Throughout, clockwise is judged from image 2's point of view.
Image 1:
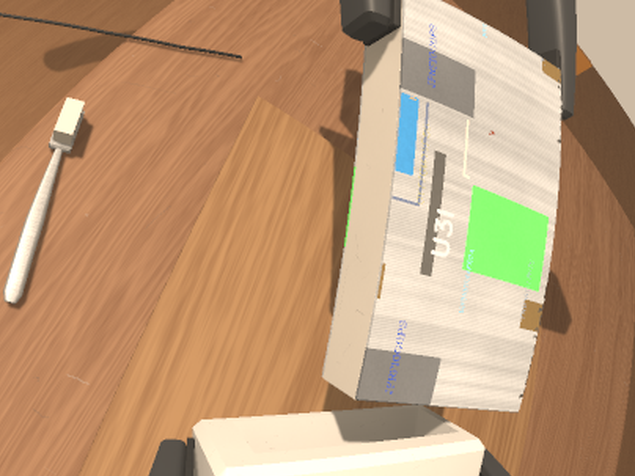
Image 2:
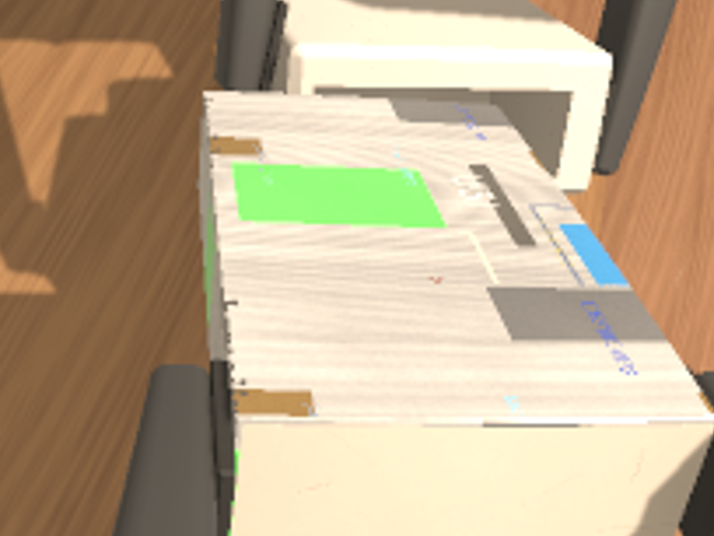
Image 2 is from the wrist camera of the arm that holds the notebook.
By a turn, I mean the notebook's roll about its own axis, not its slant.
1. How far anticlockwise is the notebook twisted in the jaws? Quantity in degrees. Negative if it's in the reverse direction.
0
